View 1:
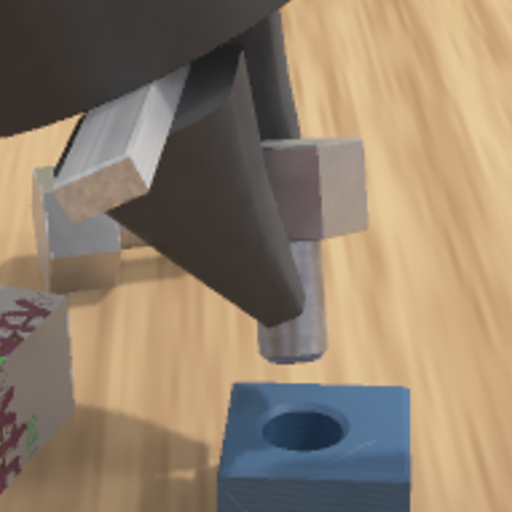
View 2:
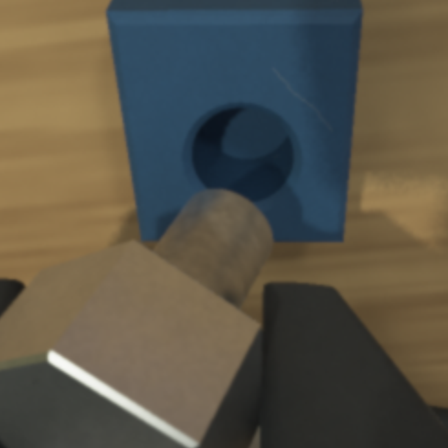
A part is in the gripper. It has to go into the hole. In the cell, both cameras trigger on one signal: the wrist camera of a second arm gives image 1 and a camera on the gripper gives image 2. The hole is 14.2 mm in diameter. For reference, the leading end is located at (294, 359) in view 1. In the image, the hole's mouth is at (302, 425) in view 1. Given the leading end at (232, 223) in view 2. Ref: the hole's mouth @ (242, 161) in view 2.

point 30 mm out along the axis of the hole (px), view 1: (304, 271)
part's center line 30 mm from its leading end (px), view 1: (282, 184)
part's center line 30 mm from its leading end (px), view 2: (120, 400)
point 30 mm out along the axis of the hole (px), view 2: (230, 298)
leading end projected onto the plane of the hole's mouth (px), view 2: (237, 172)
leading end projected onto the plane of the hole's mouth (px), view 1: (293, 423)

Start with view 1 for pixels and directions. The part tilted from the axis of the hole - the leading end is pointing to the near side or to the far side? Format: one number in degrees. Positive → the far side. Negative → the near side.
-20

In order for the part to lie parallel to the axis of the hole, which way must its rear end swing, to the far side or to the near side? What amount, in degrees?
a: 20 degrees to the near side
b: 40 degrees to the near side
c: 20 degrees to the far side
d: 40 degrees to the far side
a

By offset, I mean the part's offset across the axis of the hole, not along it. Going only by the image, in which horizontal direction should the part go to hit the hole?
Rightward

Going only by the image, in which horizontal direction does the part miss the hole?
Leftward

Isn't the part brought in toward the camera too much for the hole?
No

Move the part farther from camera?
No

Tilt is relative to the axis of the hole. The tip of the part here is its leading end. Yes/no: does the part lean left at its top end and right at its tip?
yes

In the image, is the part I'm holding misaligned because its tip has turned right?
Yes

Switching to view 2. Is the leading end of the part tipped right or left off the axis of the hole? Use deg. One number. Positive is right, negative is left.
19

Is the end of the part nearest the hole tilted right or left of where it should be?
right
